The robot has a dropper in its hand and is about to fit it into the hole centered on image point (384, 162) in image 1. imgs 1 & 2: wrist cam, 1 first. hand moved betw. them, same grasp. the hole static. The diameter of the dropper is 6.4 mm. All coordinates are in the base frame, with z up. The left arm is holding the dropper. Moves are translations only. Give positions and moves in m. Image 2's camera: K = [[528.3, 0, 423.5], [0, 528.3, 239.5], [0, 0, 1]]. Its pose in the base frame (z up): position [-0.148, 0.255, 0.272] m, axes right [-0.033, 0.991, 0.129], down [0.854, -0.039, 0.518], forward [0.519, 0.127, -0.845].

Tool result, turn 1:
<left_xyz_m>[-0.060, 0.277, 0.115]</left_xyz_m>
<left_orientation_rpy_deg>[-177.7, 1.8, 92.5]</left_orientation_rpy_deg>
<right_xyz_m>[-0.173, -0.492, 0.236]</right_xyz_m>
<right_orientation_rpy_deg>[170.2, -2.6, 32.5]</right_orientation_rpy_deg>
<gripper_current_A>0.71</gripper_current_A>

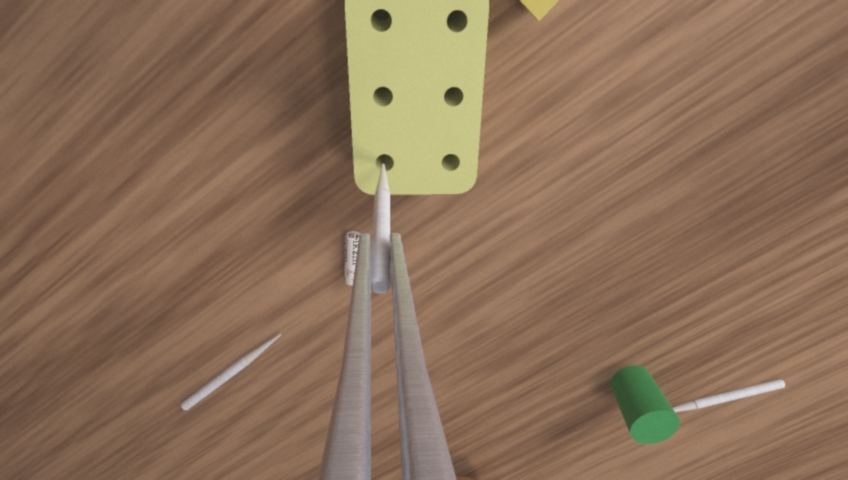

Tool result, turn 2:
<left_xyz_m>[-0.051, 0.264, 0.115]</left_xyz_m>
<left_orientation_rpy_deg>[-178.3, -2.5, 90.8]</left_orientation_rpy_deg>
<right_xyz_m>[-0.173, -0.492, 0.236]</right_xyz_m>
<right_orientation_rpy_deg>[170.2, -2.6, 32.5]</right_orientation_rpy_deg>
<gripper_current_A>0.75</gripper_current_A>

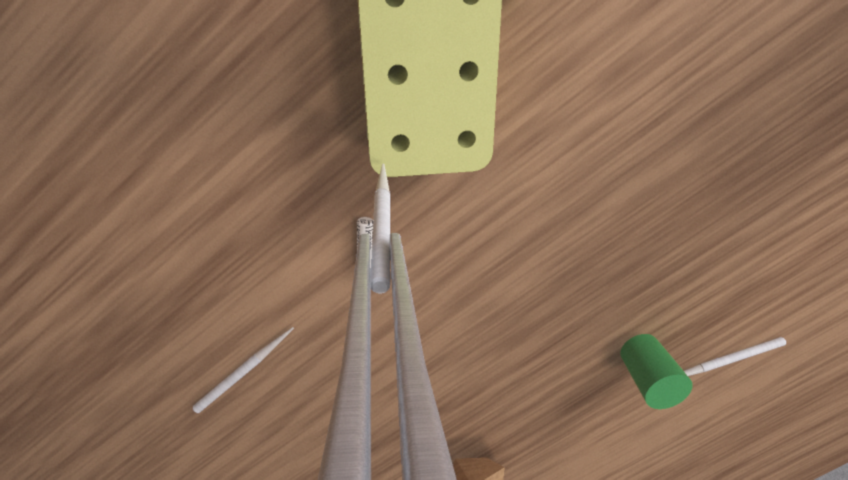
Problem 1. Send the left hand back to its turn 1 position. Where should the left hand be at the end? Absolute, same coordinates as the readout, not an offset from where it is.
[-0.060, 0.277, 0.115]
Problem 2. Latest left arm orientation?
[-178.3, -2.5, 90.8]
